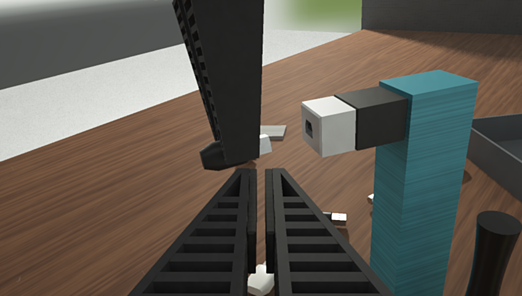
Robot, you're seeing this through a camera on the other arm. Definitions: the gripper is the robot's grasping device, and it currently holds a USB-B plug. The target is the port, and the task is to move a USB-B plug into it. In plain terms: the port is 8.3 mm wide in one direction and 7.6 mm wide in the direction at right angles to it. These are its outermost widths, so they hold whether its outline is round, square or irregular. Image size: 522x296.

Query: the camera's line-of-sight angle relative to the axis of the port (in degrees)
69.0
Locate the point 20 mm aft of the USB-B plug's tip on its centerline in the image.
(227, 153)
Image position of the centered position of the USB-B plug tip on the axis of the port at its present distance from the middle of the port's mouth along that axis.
(268, 137)
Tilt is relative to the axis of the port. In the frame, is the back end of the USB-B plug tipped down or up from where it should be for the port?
down
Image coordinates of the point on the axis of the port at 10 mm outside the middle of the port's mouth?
(289, 132)
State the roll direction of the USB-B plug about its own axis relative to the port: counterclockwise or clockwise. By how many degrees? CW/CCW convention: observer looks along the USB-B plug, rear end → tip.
Unclear from this view: probably between 3.0° clockwise and 25.0° counterclockwise. A closer look or another angle would help.
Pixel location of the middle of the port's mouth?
(308, 128)
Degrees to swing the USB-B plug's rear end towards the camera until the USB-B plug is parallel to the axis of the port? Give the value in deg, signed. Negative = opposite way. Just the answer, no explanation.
-0.7
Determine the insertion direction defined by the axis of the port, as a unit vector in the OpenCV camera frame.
[0.95, -0.21, 0.23]
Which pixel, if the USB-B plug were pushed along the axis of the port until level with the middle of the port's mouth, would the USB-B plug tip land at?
(308, 133)
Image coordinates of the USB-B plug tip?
(268, 142)
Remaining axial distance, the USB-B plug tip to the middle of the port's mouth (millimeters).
20.3 mm
